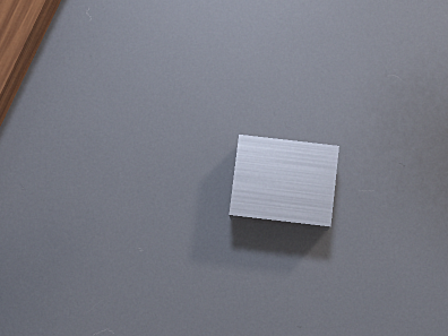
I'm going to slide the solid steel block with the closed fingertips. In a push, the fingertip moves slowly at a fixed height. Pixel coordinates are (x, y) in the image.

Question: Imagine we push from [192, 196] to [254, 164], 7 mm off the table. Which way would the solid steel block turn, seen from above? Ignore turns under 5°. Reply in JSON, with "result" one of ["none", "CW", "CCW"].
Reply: {"result": "CW"}

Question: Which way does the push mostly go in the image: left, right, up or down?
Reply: right
